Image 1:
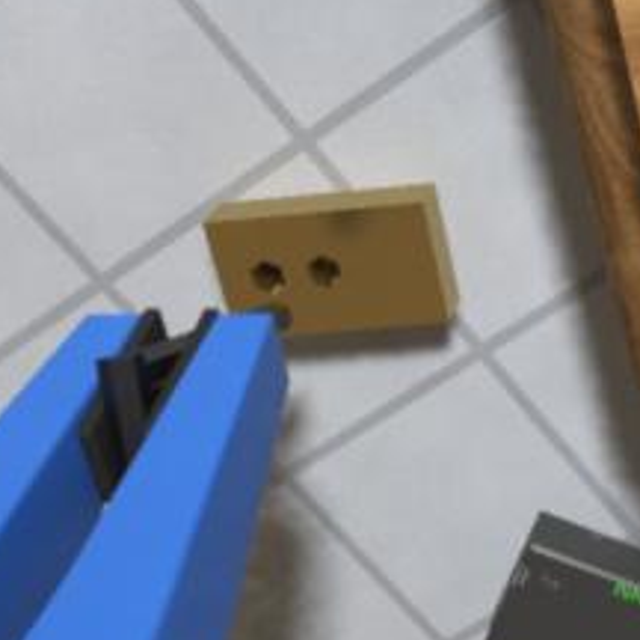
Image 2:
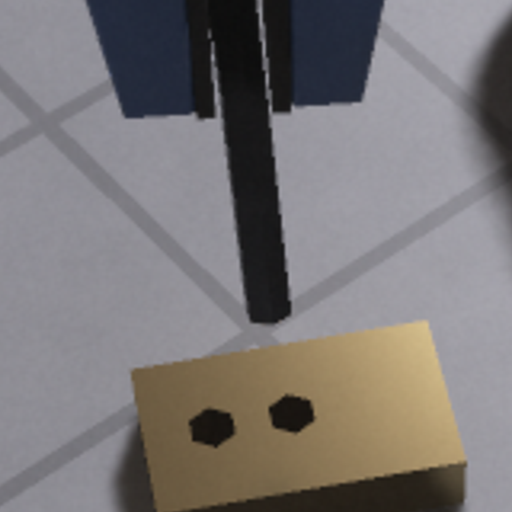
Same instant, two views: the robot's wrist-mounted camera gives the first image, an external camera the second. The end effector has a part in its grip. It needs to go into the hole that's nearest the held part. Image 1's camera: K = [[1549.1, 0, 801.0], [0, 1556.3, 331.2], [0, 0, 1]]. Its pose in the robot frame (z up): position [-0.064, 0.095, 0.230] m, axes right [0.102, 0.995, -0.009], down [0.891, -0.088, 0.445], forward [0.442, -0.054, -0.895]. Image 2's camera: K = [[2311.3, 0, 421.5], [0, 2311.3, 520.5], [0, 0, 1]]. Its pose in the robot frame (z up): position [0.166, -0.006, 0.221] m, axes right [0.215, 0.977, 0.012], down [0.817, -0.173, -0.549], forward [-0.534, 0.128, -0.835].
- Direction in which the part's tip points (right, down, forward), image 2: [0.06, 0.77, 0.63]
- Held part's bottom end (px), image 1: (277, 318)
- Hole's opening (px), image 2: (291, 413)
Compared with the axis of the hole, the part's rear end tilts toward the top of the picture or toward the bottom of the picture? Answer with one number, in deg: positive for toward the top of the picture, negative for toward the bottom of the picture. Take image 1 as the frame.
18
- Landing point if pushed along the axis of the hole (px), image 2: (275, 411)
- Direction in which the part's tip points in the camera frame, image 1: [0.04, -0.15, 0.99]
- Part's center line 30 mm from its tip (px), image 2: (237, 44)
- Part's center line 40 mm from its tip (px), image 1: (143, 370)
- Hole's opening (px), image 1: (324, 272)
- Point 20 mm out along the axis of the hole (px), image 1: (282, 332)
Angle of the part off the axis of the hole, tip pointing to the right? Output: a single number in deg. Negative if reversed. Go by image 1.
2
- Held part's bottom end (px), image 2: (269, 314)
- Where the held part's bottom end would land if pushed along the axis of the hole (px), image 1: (312, 269)
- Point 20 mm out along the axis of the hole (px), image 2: (284, 295)
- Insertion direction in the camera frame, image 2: [-0.01, 0.55, 0.84]
